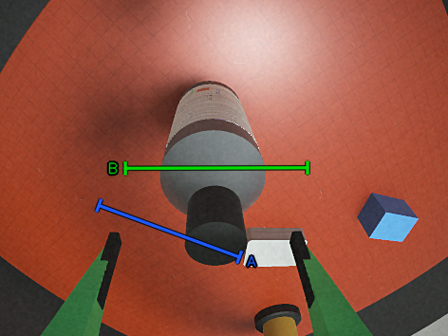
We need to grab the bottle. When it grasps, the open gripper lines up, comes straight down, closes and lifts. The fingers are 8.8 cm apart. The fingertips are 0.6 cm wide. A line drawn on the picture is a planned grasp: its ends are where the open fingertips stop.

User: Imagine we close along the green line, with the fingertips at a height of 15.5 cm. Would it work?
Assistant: No
